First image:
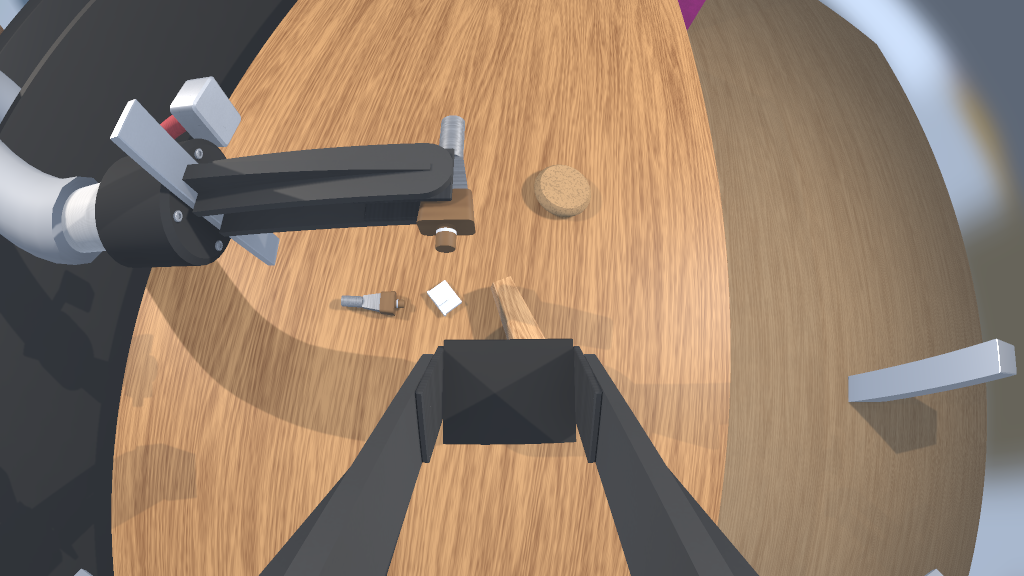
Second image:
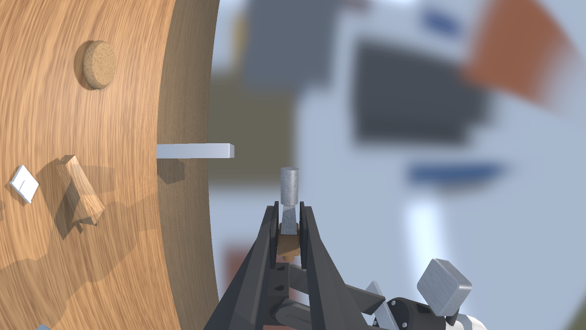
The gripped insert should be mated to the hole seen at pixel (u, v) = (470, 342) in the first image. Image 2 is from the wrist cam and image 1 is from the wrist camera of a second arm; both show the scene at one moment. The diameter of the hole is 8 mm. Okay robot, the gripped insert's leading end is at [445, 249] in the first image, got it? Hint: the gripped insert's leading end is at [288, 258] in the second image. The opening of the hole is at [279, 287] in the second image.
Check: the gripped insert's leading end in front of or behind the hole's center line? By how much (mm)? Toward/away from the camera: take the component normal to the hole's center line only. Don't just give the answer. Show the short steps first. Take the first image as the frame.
The first image: tip at [445, 249], hole at [470, 342]
The second image: tip at [288, 258], hole at [279, 287]
Let g be the gap along the axis, d the offset away from the first image's camera, and s the offset to the right in the first image
s ≈ -10.0 mm
In the first image it looks 34.3 mm out along the axis: 0.99 g - 0.16 d - 0.01 s = 34.3
In the second image it looks 6.3 mm across the axis (right is positive): -1.0 d - 0.05 s = 6.3
Solving: g = 33.6 mm, d = -5.8 mm
So: 5.8 mm in front

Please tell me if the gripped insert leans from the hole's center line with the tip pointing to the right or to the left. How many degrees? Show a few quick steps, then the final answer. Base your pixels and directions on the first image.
Tip at [445, 249]
50 mm back along its center line: [451, 141]
If it were straight, that would be at [451, 141]
The difference has a component of 0.0 px to the right
At about 2.35 px/mm, that's 0.0 / 2.35 = 0.0 mm
Its rear end leans asin(0.0 / 50) = 0° that way
So: 0 degrees
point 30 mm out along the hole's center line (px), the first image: [471, 264]
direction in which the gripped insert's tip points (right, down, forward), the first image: [0.01, 0.95, -0.31]
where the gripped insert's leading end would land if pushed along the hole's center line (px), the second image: [287, 295]
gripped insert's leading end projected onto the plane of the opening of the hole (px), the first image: [442, 339]
